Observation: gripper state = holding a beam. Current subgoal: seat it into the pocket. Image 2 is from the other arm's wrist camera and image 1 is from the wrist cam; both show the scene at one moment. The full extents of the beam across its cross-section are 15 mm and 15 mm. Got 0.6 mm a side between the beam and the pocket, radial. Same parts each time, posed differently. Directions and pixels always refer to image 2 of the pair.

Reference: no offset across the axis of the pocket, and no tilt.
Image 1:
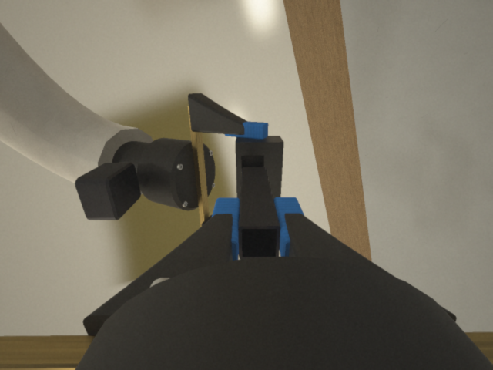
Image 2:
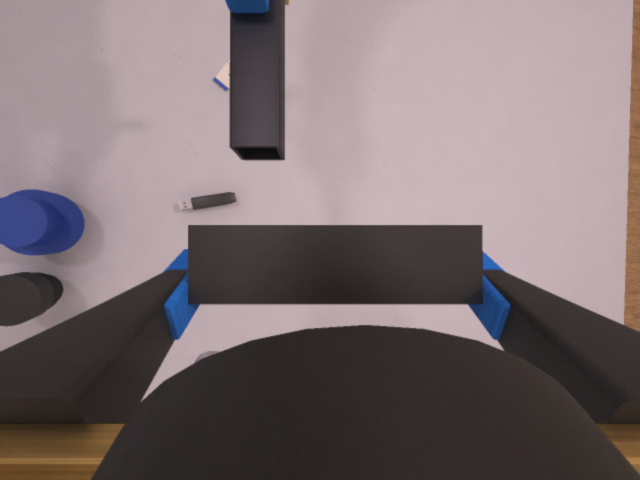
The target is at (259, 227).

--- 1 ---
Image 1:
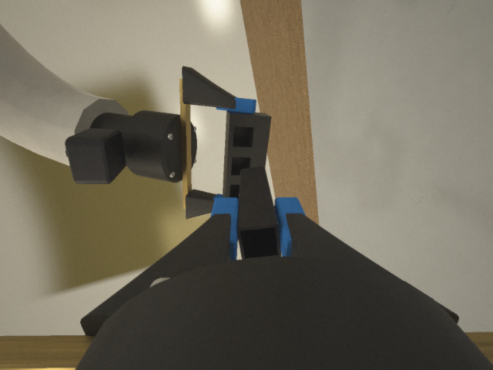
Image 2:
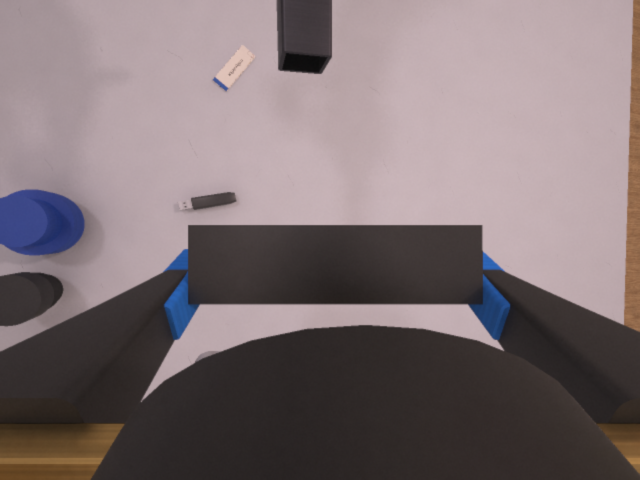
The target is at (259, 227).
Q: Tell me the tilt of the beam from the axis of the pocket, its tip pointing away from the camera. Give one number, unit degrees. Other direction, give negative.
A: 11
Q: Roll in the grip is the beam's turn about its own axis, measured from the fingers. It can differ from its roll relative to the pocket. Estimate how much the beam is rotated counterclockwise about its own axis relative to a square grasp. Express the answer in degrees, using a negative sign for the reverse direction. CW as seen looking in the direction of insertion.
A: 7
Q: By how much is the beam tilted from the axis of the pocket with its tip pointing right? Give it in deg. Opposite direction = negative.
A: 2
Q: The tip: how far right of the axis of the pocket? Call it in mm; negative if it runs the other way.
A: 14
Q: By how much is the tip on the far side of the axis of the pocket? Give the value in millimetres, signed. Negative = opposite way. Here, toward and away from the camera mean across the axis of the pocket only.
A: -3
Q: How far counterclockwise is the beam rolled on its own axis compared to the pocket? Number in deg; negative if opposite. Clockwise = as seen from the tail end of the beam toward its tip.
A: 13
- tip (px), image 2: (303, 63)
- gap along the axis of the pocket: 52 mm
